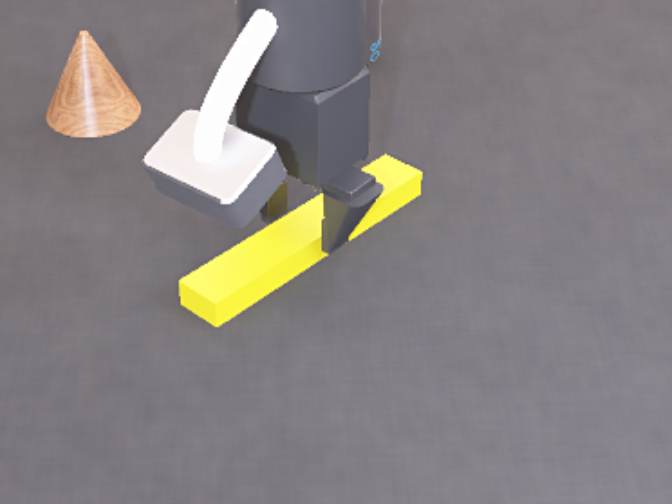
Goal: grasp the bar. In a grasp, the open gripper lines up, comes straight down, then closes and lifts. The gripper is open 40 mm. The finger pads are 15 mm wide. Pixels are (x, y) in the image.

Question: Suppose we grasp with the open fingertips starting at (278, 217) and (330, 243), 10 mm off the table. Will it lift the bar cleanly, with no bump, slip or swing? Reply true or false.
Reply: true
